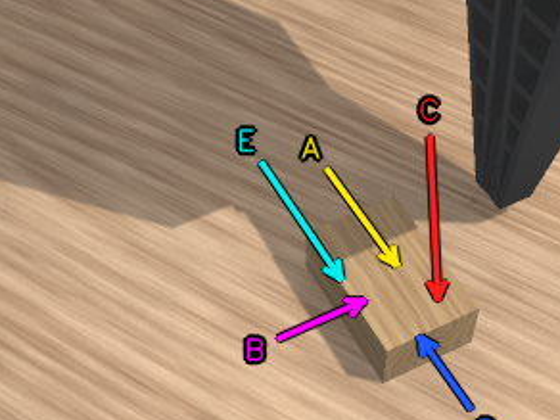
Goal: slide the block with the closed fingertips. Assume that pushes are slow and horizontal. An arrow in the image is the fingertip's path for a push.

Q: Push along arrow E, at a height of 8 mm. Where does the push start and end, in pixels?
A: From (261, 163) to (340, 278)

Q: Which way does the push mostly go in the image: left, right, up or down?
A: down

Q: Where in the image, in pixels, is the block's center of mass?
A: (388, 286)

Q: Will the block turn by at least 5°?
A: Yes
